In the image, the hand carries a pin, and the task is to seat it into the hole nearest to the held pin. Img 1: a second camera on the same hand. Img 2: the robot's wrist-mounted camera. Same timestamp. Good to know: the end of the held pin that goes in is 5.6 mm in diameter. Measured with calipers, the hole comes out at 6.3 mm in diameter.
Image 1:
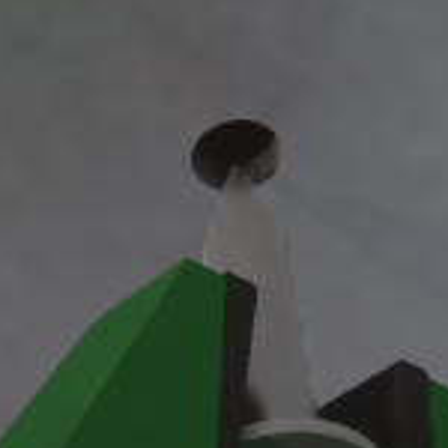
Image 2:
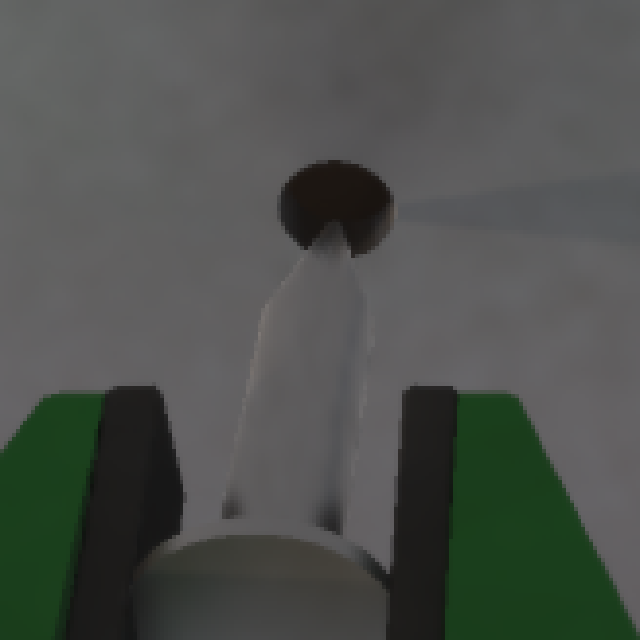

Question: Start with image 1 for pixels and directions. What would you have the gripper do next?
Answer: It's lined up and straight, so slide it straight in.
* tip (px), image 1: [236, 170]
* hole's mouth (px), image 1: [237, 156]
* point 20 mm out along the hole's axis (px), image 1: [265, 365]
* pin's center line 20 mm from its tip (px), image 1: [263, 383]
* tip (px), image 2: [334, 227]
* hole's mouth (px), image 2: [336, 209]
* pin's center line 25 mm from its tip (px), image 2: [276, 565]
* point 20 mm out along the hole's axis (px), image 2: [294, 463]
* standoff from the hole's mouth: 1.2 mm
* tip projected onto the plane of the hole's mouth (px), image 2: [336, 214]
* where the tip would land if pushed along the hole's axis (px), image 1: [234, 158]
